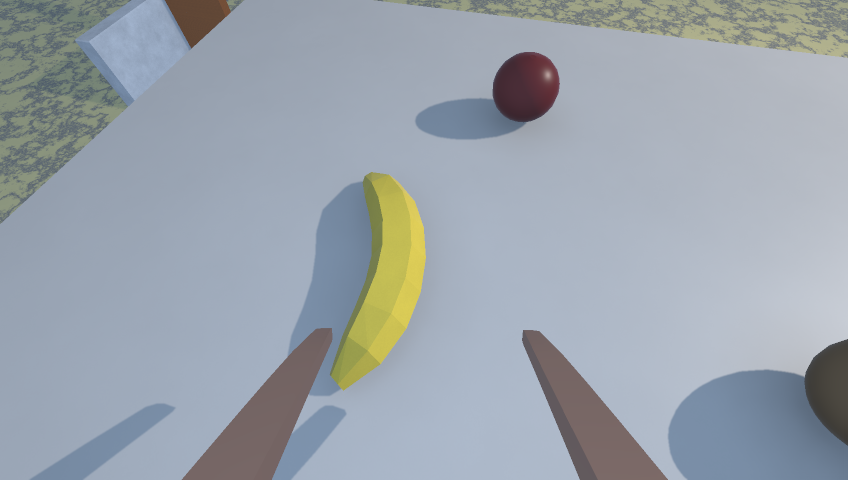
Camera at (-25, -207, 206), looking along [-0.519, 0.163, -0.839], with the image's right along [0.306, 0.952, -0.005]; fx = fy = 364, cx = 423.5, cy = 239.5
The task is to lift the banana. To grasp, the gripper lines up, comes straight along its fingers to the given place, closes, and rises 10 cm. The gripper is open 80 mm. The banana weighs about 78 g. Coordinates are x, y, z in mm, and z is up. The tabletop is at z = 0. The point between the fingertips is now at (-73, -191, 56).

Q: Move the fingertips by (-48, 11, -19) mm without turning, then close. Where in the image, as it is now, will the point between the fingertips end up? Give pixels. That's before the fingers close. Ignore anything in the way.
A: (418, 256)

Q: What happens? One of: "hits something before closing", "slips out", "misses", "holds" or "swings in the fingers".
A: misses

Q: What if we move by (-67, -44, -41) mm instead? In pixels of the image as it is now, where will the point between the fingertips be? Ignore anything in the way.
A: (321, 272)

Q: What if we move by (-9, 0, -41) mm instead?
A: (421, 343)

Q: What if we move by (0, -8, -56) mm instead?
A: (412, 372)

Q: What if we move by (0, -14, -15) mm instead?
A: (398, 354)

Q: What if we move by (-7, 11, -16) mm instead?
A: (445, 323)

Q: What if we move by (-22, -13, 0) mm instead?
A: (384, 296)
